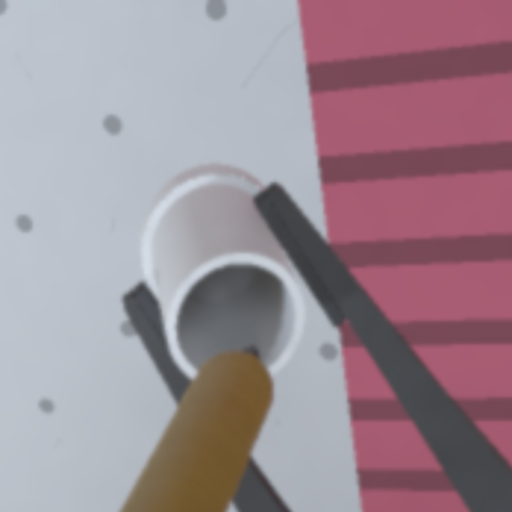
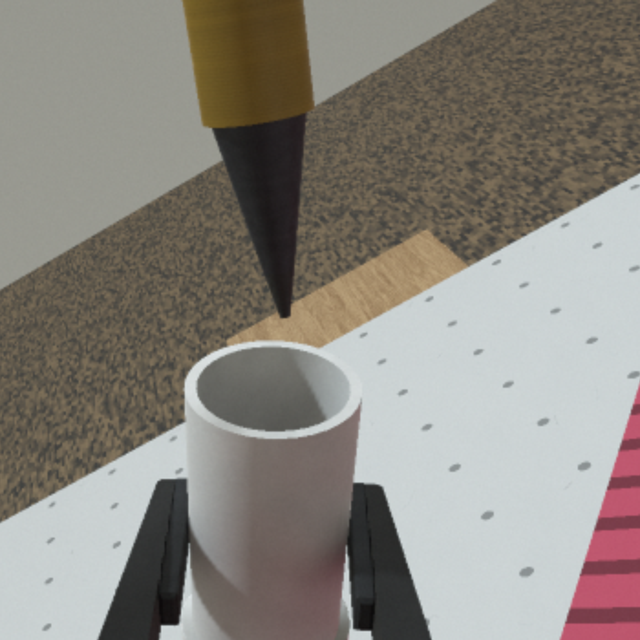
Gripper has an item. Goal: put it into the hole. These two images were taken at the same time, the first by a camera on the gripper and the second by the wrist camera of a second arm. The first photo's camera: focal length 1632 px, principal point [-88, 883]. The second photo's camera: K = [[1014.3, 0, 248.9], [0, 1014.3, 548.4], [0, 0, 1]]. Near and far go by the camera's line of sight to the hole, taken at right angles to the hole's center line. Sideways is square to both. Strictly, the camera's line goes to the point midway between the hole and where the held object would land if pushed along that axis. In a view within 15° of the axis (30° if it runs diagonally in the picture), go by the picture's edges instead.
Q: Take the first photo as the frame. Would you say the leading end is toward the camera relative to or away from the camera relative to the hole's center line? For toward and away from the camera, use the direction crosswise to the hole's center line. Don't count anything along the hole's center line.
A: Away
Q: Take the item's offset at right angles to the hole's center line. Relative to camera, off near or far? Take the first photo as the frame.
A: Far
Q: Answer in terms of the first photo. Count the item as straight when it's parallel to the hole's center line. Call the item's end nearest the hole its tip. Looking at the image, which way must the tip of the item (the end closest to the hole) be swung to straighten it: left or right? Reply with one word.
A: left
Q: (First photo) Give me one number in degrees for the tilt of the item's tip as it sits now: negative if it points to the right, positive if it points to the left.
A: -12.2°
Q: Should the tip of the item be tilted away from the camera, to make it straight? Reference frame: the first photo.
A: No
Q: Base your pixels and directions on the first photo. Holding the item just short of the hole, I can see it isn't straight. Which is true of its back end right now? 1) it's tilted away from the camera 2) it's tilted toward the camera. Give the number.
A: 2
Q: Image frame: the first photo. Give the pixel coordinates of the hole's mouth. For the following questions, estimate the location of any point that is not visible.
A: [235, 323]
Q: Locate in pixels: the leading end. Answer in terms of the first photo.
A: [253, 349]
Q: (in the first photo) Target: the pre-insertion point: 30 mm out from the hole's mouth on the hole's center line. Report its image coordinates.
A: [259, 400]
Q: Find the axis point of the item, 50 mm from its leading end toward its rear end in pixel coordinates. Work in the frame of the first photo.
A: [193, 473]
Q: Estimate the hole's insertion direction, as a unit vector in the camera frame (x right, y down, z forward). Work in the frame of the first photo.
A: [0.05, -0.61, 0.79]
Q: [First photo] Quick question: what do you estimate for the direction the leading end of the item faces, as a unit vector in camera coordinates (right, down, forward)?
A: [0.30, -0.54, 0.78]
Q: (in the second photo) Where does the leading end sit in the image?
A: [285, 316]
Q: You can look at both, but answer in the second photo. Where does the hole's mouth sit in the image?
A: [273, 386]
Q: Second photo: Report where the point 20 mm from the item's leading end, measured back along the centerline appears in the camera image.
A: [257, 108]
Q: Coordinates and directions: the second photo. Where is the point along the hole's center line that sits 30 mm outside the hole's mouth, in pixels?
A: [282, 104]
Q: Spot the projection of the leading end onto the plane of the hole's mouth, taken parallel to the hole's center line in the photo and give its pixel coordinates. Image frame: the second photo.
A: [282, 393]
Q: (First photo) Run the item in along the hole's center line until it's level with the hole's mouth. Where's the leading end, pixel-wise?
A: [246, 326]
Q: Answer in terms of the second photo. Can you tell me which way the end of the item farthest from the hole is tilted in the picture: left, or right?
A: Left
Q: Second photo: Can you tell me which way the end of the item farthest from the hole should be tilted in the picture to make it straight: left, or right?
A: Right
